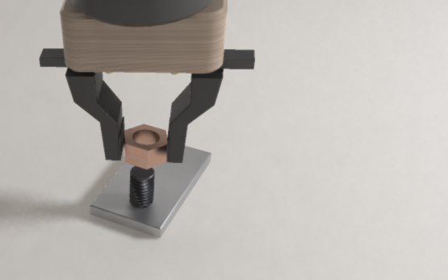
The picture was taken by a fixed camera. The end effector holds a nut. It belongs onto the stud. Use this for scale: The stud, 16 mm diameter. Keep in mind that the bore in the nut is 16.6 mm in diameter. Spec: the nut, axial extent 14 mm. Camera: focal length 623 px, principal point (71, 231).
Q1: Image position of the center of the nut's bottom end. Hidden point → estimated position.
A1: (144, 155)
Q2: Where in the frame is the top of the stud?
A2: (142, 171)
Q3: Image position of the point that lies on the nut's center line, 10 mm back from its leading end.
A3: (145, 142)
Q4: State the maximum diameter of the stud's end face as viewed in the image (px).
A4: 23
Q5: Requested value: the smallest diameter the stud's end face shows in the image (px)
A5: 14
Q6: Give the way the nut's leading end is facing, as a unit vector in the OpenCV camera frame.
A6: [0.00, 0.75, 0.66]
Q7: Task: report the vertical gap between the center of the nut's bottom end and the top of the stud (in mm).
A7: 10.9
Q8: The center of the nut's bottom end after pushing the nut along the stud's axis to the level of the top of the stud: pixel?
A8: (143, 169)
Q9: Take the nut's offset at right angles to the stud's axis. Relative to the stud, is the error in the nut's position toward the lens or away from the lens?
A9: Away from the lens
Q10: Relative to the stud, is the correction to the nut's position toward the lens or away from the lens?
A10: Toward the lens
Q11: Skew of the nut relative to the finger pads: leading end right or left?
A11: left
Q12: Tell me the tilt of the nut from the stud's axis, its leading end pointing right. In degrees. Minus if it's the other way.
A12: -2.6
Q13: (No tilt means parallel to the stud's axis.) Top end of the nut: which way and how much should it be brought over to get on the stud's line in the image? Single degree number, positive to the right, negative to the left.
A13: -2.6°
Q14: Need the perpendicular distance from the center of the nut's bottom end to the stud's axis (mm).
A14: 1.9
